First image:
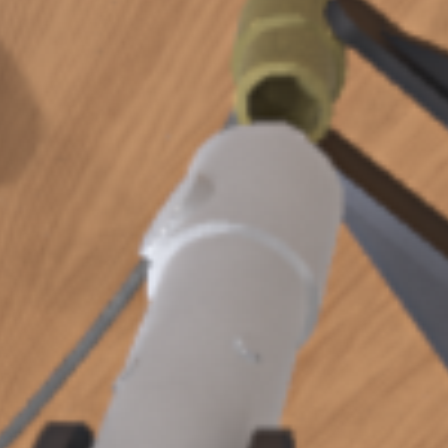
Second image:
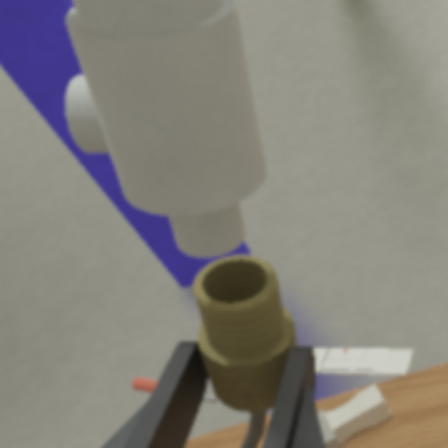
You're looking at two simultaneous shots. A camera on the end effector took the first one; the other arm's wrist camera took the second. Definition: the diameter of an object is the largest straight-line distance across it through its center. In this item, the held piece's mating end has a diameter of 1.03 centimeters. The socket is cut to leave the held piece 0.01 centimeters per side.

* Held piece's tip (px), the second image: (212, 238)
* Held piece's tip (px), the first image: (278, 155)
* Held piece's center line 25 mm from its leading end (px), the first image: (246, 257)
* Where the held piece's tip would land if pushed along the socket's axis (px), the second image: (223, 284)
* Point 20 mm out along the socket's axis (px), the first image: (273, 185)
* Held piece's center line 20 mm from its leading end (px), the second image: (179, 113)
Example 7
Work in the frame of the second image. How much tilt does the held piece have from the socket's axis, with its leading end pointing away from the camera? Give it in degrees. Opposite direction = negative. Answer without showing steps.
-5.1
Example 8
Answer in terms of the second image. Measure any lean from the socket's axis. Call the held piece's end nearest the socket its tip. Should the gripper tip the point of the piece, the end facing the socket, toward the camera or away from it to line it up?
Away from it
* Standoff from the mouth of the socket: 0.009 m
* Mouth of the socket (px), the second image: (235, 280)
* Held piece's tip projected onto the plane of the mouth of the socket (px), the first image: (282, 121)
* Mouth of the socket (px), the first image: (283, 109)
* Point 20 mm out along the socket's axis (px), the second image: (210, 175)
